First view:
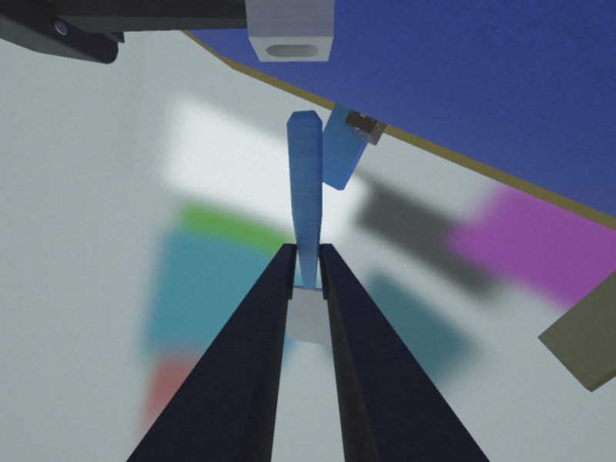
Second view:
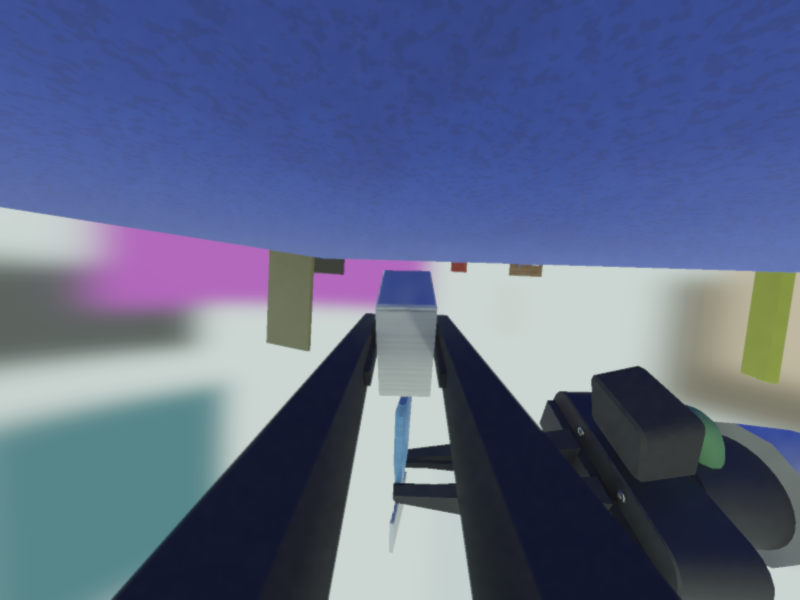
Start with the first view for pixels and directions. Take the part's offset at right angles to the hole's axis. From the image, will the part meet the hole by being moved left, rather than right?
Yes

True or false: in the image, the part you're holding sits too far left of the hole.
False
